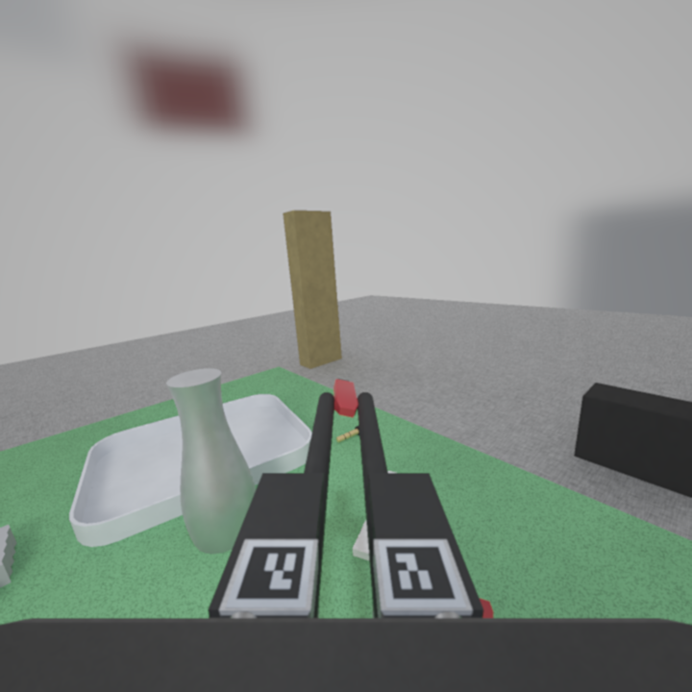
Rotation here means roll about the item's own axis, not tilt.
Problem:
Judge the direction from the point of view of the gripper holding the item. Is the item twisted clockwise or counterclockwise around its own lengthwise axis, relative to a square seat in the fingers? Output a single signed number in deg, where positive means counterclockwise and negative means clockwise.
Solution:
-14
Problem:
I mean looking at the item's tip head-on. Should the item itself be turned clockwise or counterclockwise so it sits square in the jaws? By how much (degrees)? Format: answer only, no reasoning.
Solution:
Clockwise, 14°
